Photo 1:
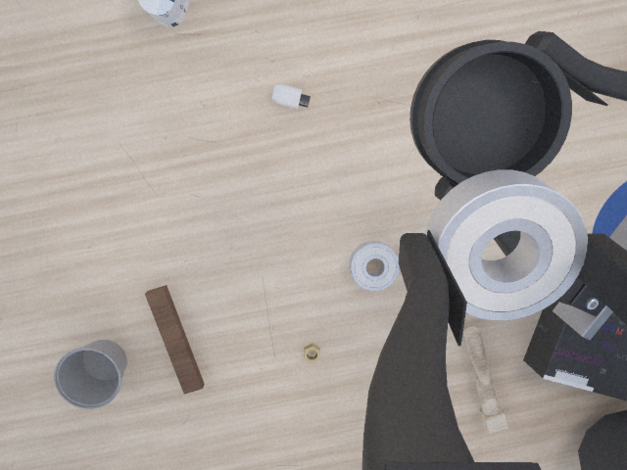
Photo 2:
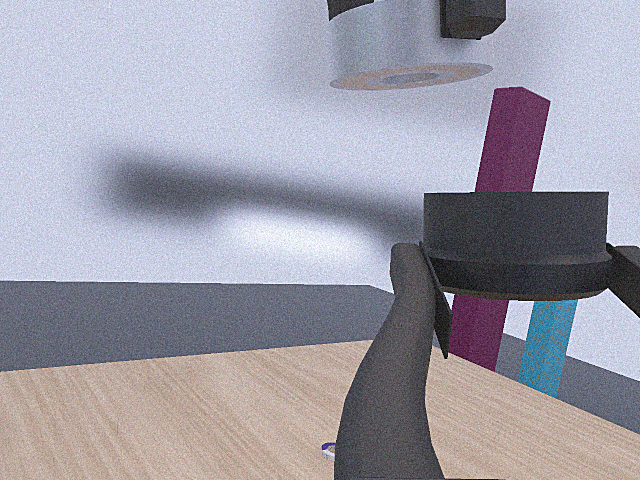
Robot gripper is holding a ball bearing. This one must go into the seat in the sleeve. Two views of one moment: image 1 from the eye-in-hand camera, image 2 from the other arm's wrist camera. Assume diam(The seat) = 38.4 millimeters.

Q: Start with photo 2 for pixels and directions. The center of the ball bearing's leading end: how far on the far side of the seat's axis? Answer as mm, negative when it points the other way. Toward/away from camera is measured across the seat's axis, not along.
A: -15.7
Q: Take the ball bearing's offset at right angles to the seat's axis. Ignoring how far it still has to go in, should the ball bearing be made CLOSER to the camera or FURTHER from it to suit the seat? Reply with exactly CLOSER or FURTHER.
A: FURTHER
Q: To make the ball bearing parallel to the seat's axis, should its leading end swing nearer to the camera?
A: Yes
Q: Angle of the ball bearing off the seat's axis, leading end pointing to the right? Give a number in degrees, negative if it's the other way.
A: +2
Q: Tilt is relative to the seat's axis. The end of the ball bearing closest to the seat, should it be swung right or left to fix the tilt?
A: It should be swung left.
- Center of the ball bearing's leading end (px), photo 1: (494, 237)
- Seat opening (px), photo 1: (497, 119)
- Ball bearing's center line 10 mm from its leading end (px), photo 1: (506, 252)
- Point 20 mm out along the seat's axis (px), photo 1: (519, 126)
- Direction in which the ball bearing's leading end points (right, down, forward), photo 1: [0.00, -0.41, 0.91]
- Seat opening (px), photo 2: (510, 192)
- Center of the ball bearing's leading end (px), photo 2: (409, 78)
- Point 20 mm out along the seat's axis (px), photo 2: (513, 113)
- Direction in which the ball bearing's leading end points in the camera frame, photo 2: [0.07, 0.98, 0.18]
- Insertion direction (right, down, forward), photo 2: [0.01, 0.99, 0.10]
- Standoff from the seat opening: 26.8 mm
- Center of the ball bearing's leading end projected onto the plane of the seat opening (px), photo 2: (407, 192)
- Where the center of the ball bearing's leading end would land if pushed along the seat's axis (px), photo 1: (470, 211)
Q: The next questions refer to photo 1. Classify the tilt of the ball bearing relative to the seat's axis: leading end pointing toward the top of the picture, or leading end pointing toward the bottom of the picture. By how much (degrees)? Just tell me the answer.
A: Up, 5°
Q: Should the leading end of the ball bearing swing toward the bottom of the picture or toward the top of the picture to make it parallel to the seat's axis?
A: Down
